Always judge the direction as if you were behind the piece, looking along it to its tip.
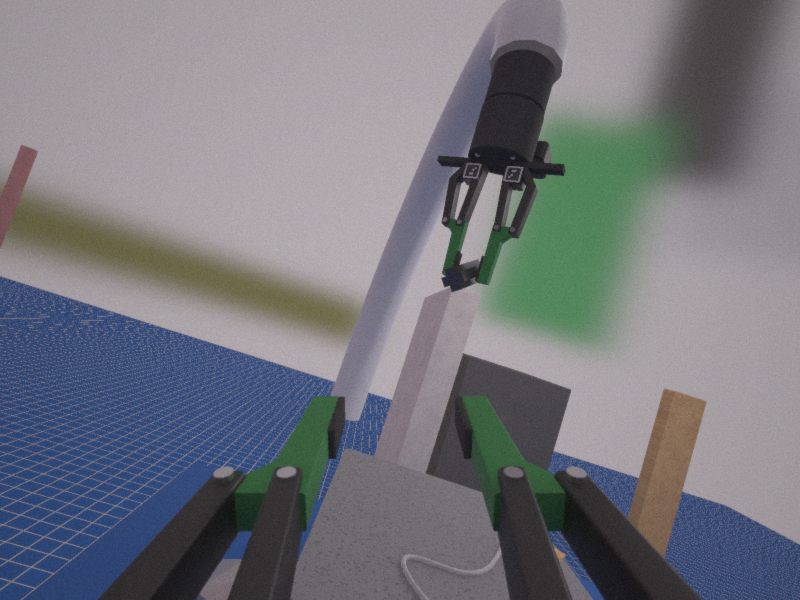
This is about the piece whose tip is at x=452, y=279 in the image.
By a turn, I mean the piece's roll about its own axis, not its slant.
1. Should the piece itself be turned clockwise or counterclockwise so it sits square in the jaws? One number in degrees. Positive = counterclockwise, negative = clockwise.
+28.0
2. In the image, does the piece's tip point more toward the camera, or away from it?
Toward
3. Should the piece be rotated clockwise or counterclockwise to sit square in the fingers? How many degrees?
Counterclockwise, 28.0°
